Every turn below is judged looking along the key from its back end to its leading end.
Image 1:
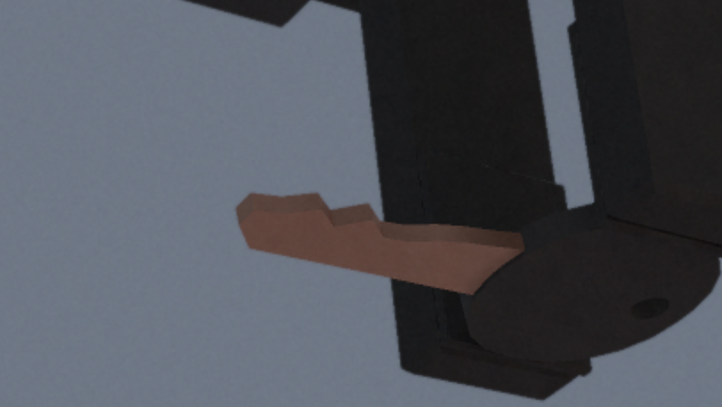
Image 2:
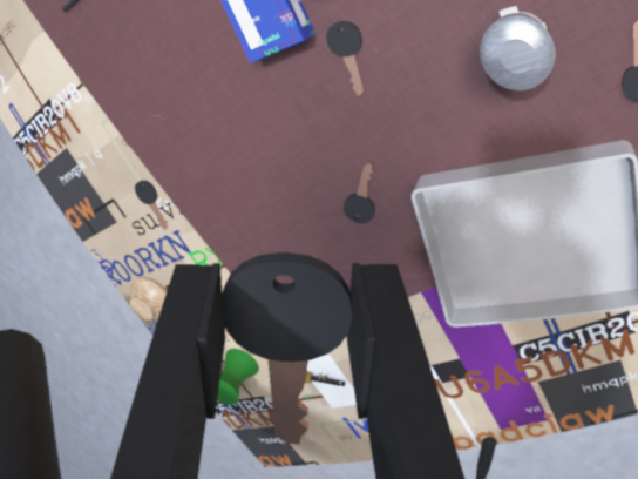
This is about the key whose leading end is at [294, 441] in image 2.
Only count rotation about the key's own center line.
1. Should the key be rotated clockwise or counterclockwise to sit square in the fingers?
Counterclockwise
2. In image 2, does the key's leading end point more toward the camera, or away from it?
Away
